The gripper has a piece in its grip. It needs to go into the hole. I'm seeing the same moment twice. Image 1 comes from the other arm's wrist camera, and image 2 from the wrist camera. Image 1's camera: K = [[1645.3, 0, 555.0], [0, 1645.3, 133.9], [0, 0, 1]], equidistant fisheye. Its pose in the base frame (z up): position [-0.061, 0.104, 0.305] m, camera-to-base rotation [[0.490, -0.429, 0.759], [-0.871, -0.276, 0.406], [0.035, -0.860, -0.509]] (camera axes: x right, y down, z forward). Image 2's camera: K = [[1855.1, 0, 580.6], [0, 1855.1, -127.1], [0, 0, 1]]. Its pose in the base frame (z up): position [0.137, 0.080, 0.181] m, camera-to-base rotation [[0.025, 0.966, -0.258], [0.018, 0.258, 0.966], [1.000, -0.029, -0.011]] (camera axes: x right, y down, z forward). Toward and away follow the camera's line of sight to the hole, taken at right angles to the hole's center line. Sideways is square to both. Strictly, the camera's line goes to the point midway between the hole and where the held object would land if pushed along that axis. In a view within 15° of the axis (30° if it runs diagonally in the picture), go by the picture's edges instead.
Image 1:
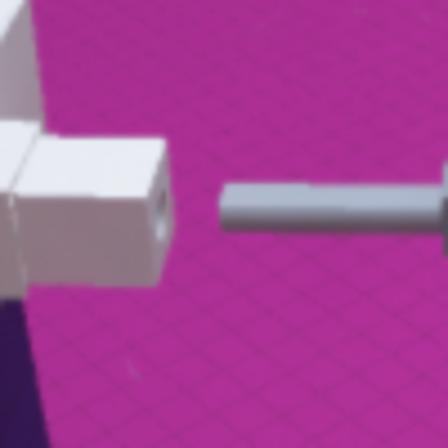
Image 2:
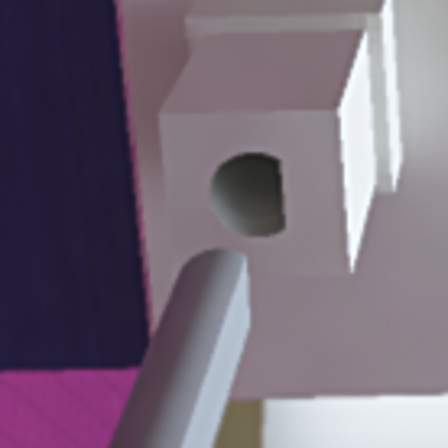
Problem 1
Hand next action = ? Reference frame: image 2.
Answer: Shift the piece 0.60 cm to the near side. Then push it straight in.
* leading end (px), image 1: (223, 207)
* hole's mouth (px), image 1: (160, 213)
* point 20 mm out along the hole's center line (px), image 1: (270, 216)
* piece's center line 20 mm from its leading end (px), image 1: (331, 208)
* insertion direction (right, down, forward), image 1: [-1.00, -0.02, -0.04]
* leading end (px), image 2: (221, 290)
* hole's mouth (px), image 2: (255, 195)
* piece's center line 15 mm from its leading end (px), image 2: (195, 366)
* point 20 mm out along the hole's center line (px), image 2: (220, 285)
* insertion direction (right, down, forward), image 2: [0.00, -0.27, 0.96]
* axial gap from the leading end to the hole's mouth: 1.06 cm
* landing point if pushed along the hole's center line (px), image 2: (240, 243)
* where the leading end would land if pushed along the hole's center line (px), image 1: (167, 206)
